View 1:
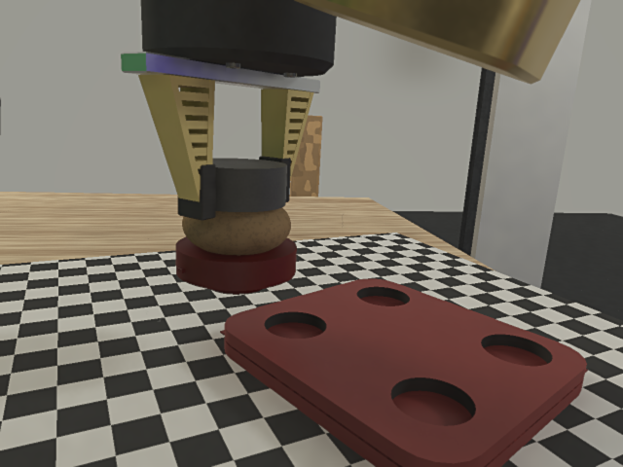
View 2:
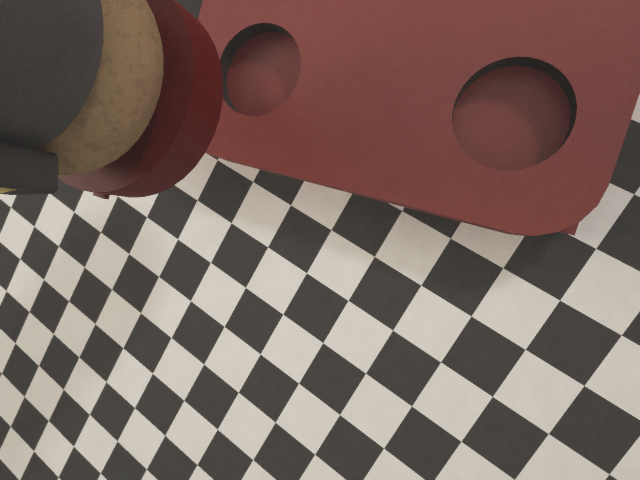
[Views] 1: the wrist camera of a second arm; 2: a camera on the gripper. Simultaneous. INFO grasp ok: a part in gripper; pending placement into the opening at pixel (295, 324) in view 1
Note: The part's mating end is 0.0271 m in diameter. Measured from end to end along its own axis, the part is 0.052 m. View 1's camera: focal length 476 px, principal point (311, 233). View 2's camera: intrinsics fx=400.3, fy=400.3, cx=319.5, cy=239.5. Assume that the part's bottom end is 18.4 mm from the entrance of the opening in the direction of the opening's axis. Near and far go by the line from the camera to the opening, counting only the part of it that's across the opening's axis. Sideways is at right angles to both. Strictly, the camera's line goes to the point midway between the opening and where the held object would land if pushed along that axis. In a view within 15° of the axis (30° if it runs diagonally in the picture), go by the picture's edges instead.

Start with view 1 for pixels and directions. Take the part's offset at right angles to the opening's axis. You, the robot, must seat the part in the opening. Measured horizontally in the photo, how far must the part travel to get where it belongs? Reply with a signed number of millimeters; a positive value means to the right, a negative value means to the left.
+26.1 mm
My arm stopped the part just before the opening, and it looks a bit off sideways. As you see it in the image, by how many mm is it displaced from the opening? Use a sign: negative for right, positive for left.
+26.1 mm
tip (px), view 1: (236, 283)
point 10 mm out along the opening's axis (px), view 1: (296, 303)
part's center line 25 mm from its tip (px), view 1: (237, 227)
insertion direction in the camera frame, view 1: [-0.05, 0.97, 0.24]
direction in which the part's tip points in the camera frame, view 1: [-0.05, 0.97, 0.24]
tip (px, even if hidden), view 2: (155, 107)
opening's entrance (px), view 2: (257, 69)
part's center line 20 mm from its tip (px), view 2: (92, 79)
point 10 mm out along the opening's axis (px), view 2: (240, 54)
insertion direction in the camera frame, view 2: [0.32, 0.00, 0.95]
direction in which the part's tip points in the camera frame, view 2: [0.32, 0.00, 0.95]
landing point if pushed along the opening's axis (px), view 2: (196, 126)
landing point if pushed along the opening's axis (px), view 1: (236, 322)
